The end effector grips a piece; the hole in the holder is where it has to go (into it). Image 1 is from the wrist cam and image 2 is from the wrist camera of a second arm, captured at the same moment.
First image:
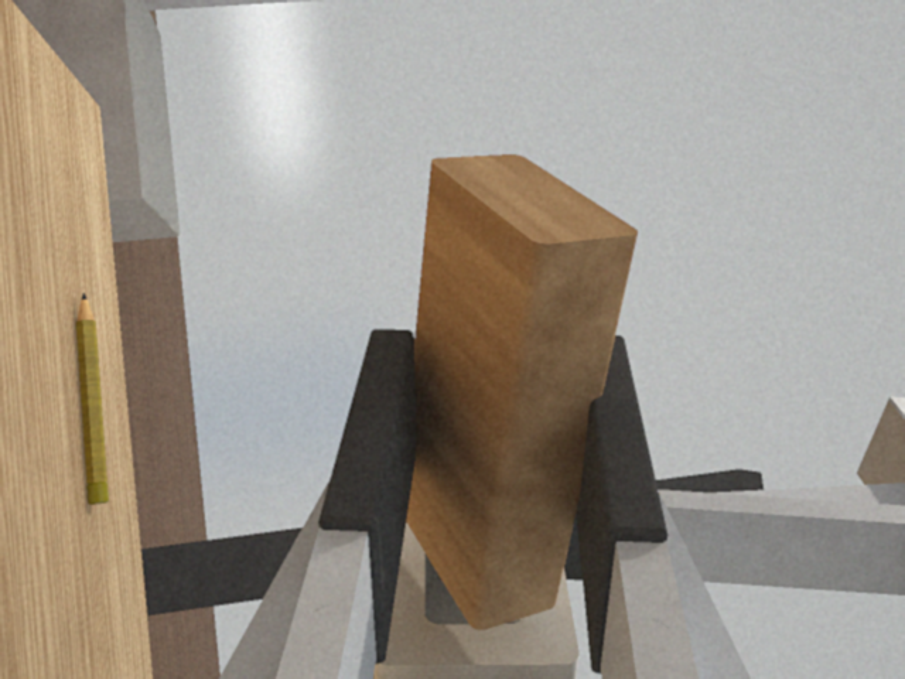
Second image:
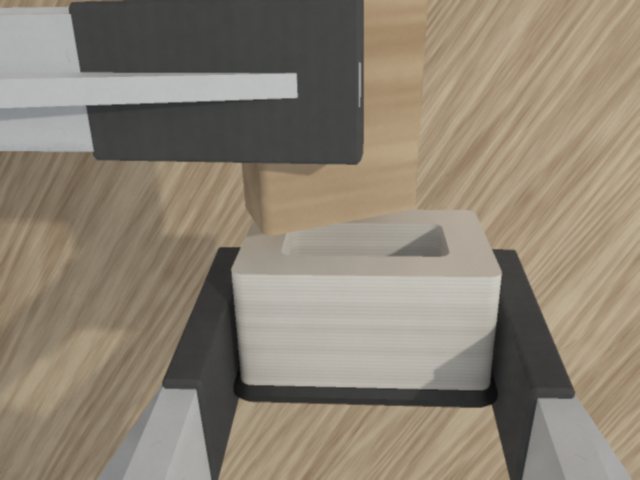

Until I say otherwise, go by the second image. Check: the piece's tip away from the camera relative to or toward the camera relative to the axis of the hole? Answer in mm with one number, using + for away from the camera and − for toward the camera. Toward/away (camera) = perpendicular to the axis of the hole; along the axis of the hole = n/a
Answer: 0.3

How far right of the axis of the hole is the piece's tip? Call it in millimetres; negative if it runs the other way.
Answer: -5.9

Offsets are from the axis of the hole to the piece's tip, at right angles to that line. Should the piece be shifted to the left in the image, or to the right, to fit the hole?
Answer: It should be shifted to the right.

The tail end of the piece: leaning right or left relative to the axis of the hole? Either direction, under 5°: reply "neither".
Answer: neither

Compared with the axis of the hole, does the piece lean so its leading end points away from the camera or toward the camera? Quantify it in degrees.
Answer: 5° away

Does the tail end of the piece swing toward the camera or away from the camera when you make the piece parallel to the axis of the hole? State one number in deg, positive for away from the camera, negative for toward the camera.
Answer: 5

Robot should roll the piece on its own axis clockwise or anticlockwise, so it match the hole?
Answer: clockwise

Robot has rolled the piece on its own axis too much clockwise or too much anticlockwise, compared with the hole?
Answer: anticlockwise

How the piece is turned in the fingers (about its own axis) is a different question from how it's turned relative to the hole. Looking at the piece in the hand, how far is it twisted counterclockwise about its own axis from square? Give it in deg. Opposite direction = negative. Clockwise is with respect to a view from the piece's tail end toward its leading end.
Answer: 29
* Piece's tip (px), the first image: (473, 552)
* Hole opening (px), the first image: (470, 553)
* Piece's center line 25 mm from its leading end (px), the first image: (494, 410)
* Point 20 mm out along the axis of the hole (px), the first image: (474, 450)
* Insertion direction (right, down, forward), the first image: [-0.02, 0.86, 0.50]
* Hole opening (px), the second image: (364, 238)
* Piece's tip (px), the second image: (329, 205)
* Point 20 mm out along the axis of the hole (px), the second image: (365, 123)
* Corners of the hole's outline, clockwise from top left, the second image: (289, 222), (441, 223), (451, 257), (279, 255)
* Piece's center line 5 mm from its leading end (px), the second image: (329, 178)
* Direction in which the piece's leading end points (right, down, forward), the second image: [0.02, 0.88, 0.48]
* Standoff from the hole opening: 6.0 mm
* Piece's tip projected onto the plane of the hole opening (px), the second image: (330, 238)
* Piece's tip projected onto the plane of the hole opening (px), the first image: (471, 582)

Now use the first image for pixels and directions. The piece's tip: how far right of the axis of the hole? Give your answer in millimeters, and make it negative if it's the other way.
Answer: 0.3
